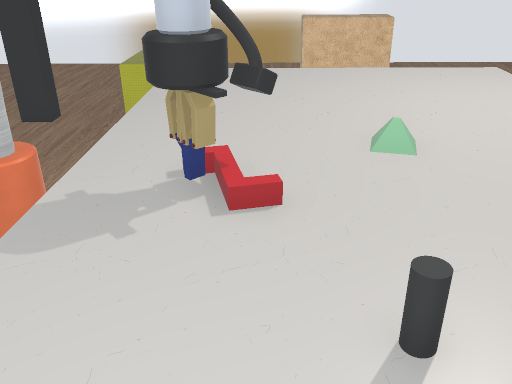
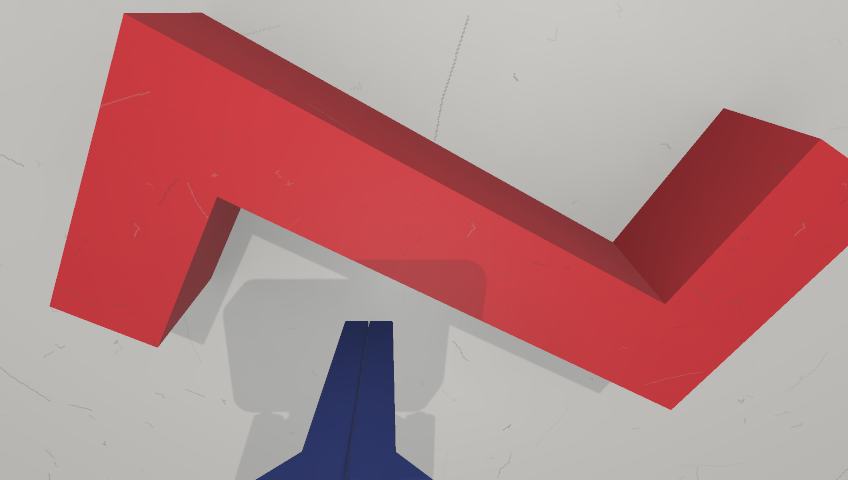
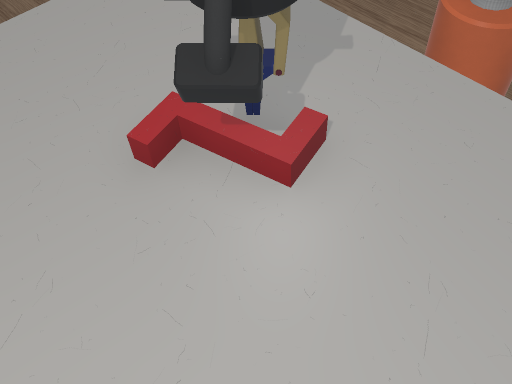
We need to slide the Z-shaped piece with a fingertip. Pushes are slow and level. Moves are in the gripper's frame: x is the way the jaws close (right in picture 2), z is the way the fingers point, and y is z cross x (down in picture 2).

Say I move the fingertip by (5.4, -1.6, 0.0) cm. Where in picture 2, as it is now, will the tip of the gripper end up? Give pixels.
(623, 299)

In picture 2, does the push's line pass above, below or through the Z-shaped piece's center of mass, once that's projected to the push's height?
Below it

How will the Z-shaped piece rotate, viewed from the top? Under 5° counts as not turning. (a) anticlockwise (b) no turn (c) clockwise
a

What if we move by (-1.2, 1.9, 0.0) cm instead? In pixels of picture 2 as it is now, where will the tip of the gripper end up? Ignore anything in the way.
(325, 420)

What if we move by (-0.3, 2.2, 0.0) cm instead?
(363, 429)
